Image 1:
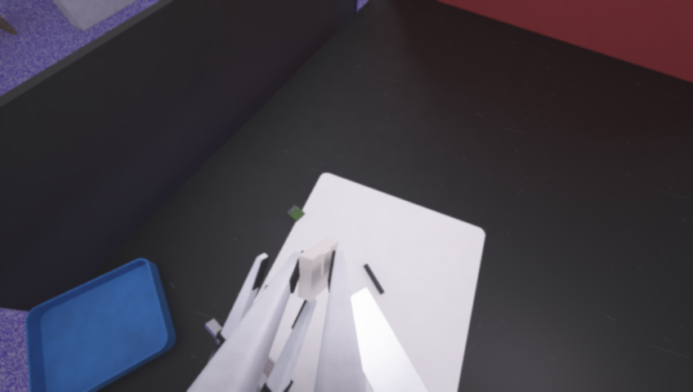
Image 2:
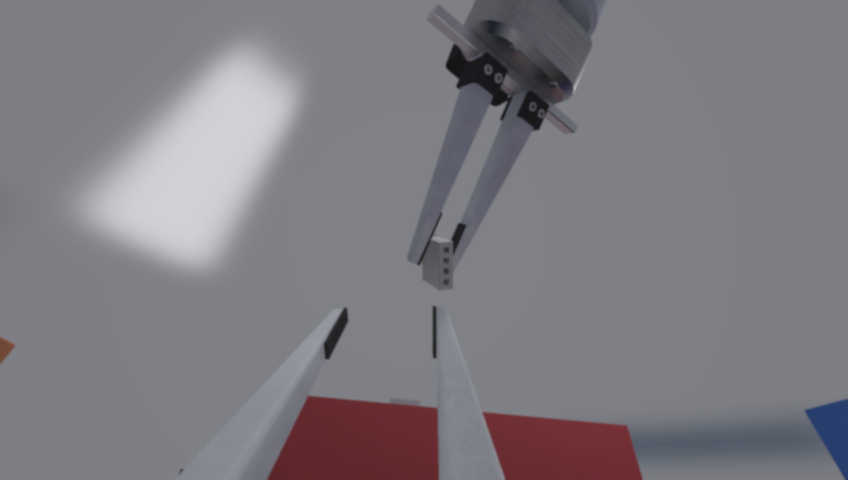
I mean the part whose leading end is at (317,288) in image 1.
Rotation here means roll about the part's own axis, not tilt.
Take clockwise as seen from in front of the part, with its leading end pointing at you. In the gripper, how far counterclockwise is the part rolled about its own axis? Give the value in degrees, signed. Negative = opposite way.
26
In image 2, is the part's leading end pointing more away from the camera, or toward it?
Toward
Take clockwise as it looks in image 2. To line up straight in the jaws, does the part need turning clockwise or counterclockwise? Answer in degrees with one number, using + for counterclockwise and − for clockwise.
-26
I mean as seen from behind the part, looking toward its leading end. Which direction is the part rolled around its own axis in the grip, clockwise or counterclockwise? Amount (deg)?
26° clockwise
